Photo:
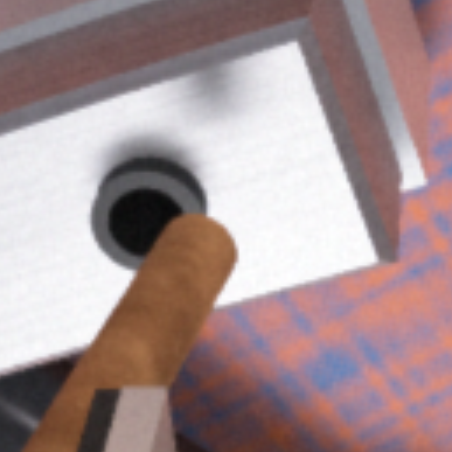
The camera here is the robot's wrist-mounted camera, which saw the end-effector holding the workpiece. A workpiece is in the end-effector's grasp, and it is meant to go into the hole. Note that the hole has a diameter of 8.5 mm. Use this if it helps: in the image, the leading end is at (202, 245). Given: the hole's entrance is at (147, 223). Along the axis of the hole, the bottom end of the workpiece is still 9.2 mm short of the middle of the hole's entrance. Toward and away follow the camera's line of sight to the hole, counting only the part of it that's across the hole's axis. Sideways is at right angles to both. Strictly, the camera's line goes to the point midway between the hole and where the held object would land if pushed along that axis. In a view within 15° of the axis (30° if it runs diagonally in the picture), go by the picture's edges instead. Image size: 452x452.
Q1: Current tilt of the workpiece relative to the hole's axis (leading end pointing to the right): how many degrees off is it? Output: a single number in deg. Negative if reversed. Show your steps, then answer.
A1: Leading end at (202, 245)
20 mm back along its center line: (140, 347)
If it were straight, that would be at (175, 354)
The difference has a component of 35.0 px to the left
At about 11.02 px/mm, that's 35.0 / 11.02 = 3.2 mm
Its back end leans asin(3.2 / 20) = 9° that way, so its leading end points to the right
Answer: 9

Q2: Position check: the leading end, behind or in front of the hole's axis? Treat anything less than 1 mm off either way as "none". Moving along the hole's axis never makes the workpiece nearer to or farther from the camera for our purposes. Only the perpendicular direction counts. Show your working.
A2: Leading end at (202, 245), hole at (147, 223)
Gap along the axis ≈ 9.2 mm
Pushed straight in, it lands at (213, 202)
Its miss has a component of 38.1 px toward the viewer
Scale that way ≈ 8.32 px/mm
Offset = 38.1 / 8.32 = 4.6 mm
Answer: in front

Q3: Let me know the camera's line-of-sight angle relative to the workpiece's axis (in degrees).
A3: 32 degrees

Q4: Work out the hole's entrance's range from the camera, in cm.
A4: 17.6 cm
